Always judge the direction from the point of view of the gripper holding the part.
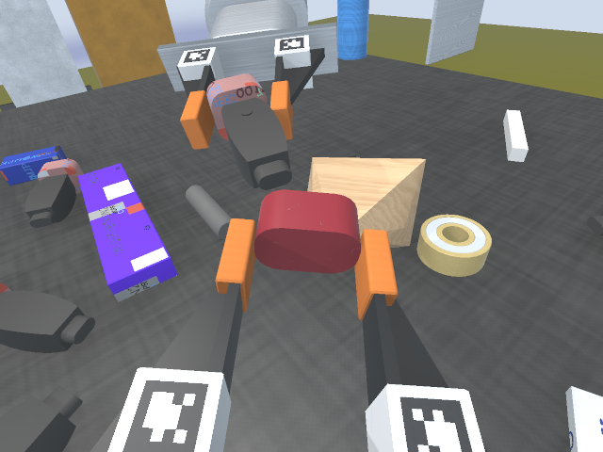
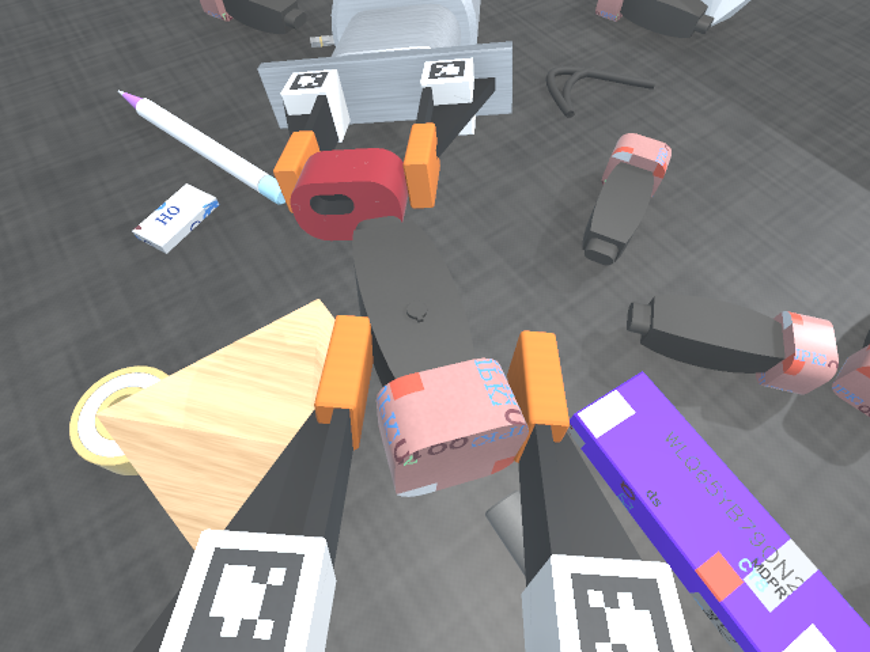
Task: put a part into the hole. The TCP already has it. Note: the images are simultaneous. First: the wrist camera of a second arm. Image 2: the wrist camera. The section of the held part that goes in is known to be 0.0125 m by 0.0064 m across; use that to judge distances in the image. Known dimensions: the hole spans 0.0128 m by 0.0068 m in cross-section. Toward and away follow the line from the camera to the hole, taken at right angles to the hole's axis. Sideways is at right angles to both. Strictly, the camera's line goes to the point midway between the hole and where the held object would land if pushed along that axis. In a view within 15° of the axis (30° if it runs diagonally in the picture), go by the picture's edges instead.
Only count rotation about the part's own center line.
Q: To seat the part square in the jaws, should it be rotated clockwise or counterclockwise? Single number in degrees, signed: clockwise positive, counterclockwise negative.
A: 1.6
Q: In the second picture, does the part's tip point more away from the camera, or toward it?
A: away
